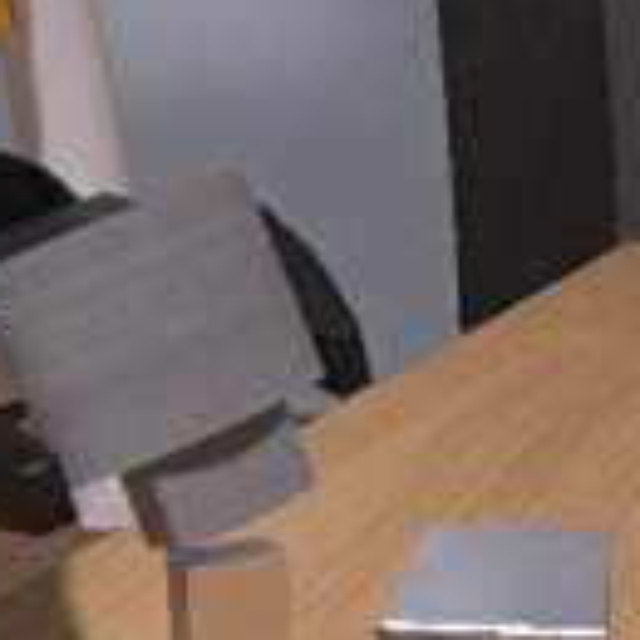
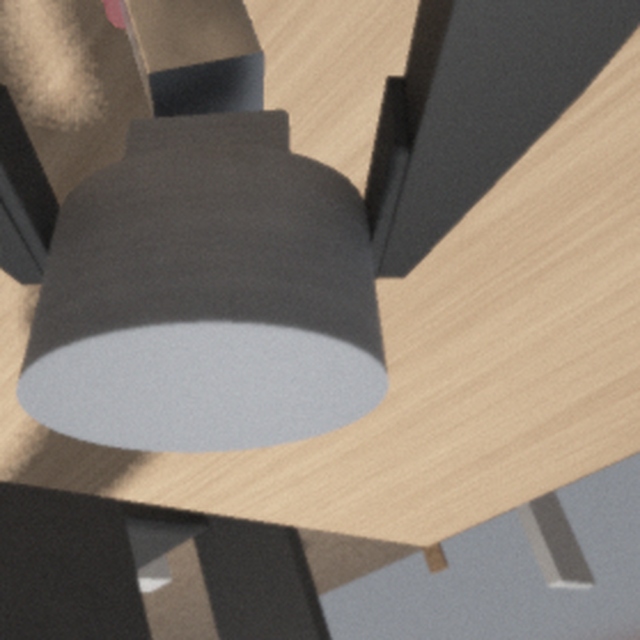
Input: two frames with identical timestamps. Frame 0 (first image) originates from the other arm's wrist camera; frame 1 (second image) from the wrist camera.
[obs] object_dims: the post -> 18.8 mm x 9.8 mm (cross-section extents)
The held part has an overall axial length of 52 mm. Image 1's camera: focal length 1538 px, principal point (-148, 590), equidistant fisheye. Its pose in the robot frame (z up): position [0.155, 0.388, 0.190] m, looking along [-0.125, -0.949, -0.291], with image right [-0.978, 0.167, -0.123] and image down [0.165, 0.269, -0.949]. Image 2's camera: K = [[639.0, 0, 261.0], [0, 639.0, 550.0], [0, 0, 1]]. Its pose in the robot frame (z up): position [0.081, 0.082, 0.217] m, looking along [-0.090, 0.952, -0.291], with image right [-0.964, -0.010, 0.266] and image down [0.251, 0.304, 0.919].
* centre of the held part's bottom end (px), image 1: (232, 518)
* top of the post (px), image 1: (226, 551)
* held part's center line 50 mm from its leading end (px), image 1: (111, 229)
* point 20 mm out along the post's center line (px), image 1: (219, 434)
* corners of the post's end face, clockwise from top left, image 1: (163, 553), (265, 535), (289, 549), (185, 568)
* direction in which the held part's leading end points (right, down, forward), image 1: [0.40, 0.91, 0.12]
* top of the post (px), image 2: (208, 92)
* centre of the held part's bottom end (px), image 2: (214, 166)
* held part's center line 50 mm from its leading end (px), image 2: (201, 387)
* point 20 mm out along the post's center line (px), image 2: (240, 184)
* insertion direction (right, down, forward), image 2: [-0.27, -0.92, 0.29]
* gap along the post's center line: 7.6 mm
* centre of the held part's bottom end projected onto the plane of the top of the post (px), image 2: (203, 134)
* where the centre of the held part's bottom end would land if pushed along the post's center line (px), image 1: (235, 563)

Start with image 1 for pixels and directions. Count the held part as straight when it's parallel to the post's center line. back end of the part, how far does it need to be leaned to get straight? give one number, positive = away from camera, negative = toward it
-5°

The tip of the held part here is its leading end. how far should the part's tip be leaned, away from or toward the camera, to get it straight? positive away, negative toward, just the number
+5°

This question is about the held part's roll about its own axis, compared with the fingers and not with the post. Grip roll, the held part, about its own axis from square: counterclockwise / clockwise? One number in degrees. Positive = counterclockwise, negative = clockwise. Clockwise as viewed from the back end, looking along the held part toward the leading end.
2

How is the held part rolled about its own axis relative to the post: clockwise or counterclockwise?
counterclockwise

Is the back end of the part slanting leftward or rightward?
It slants leftward.

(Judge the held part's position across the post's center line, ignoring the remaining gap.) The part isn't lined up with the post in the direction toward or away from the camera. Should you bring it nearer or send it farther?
Farther

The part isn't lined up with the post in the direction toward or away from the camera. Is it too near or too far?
Too near
